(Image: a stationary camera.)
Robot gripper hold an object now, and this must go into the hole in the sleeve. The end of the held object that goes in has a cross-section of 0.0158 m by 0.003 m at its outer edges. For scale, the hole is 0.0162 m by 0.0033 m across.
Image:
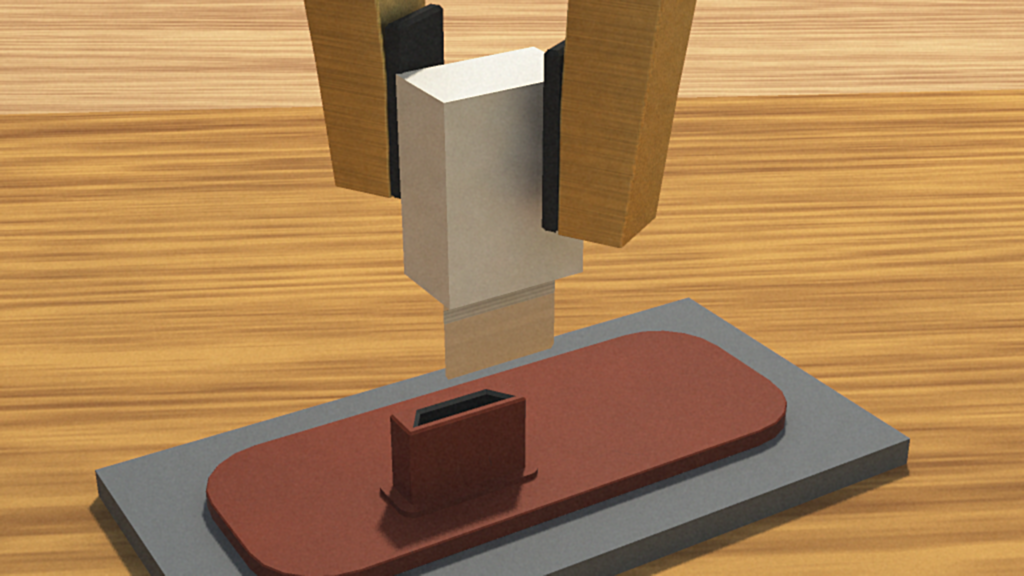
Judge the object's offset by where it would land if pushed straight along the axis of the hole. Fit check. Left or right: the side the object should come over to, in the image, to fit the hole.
Left
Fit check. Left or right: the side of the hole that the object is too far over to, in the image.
Right
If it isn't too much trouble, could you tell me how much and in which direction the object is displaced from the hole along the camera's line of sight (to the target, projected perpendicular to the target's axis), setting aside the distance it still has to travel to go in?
38.5 mm toward the camera
